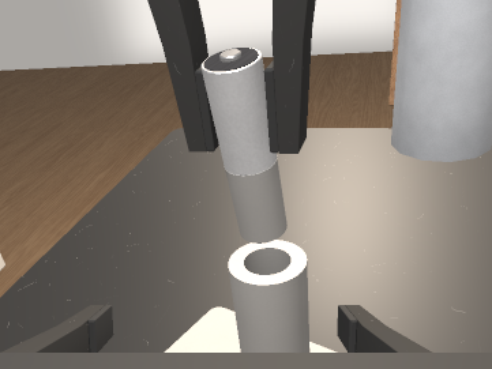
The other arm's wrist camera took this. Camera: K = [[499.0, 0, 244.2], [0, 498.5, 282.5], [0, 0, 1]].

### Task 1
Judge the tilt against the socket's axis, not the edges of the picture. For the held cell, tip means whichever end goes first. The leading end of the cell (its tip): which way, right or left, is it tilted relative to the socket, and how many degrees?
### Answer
Right, 5°
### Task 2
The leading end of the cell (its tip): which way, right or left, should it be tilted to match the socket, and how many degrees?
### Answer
Left, 5°
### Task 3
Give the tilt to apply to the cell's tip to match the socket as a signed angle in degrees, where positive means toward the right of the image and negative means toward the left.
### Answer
-5°
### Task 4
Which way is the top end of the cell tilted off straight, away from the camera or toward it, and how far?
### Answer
Toward the camera, 7 degrees
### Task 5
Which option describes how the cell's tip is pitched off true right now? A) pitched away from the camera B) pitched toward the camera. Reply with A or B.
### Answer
A
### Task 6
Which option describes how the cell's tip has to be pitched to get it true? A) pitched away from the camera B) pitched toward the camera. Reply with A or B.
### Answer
B
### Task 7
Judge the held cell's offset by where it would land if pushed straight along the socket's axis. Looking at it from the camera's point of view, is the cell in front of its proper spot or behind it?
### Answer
front
